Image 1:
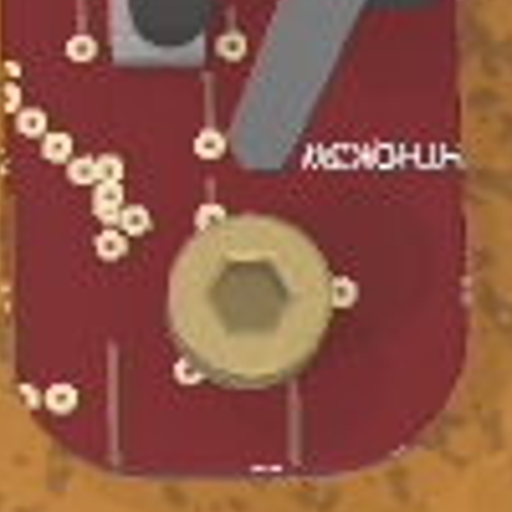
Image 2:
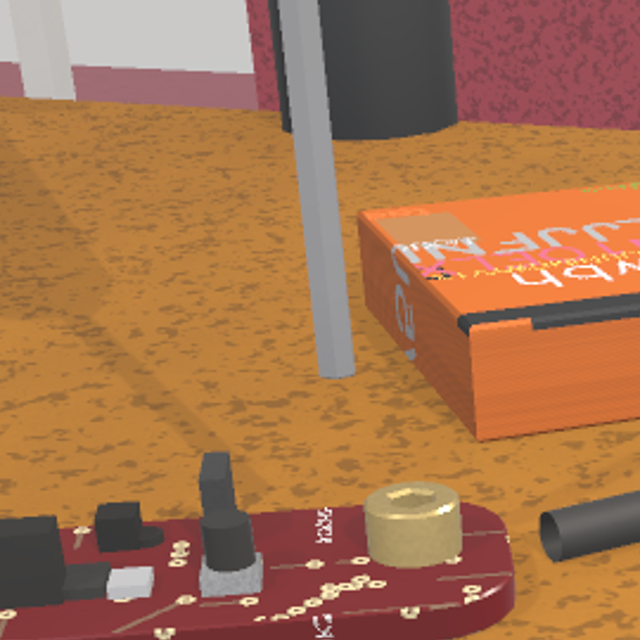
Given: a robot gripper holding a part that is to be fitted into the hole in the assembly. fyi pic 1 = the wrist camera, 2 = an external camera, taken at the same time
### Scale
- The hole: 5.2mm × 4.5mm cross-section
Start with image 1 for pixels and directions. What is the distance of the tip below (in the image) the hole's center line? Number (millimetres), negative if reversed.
-6.6

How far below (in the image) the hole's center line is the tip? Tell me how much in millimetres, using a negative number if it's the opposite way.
-6.6

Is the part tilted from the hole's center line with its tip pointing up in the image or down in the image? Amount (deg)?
0.0 deg

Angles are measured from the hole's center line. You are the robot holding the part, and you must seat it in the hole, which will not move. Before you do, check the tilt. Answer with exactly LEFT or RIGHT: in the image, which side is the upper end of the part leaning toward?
RIGHT

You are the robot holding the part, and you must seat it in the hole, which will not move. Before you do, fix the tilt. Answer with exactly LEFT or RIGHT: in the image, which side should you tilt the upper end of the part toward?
LEFT
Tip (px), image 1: (260, 139)
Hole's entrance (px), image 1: (250, 292)
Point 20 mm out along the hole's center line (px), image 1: (267, 230)
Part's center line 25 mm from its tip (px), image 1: (308, 31)
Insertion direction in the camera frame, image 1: [0.00, 0.21, 0.98]
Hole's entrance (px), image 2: (411, 497)
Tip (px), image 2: (337, 374)
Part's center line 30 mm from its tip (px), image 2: (307, 87)
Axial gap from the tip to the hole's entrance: 14.8 mm
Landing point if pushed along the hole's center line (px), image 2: (351, 502)
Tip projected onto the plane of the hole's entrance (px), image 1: (249, 192)
